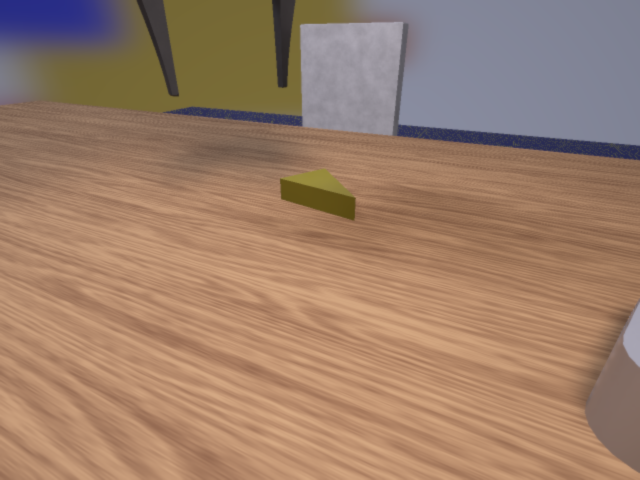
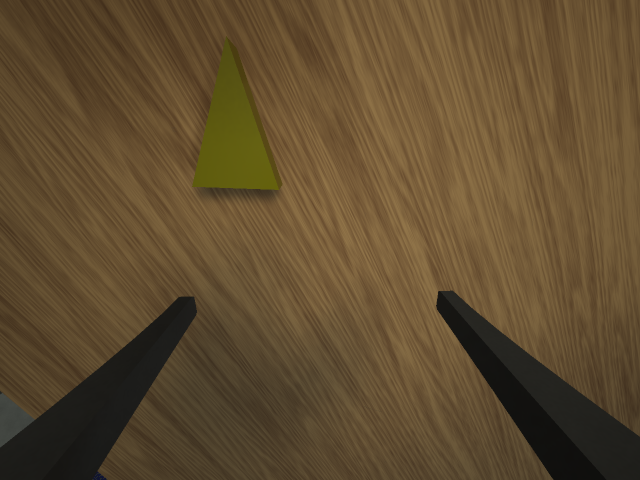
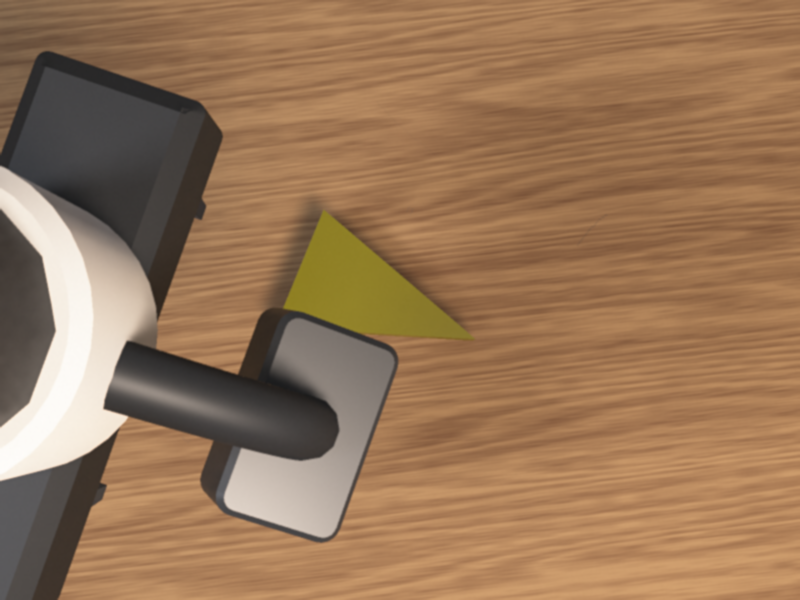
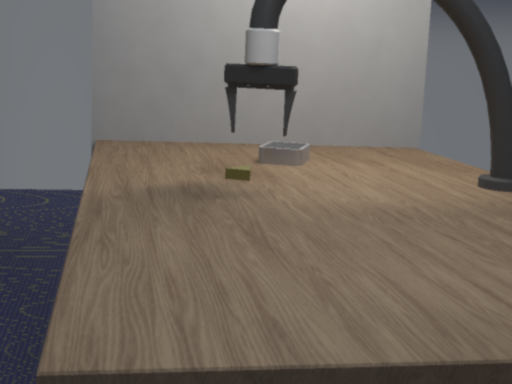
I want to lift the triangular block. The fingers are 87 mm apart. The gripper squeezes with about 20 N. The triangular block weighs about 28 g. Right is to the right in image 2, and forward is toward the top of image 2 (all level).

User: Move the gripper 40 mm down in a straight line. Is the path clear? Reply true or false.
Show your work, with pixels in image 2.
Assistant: Path of the gripper's tip: [317, 301] to [316, 257]
Height above the table: 86 mm to 46 mm
Nothing is in the way.
Answer: true
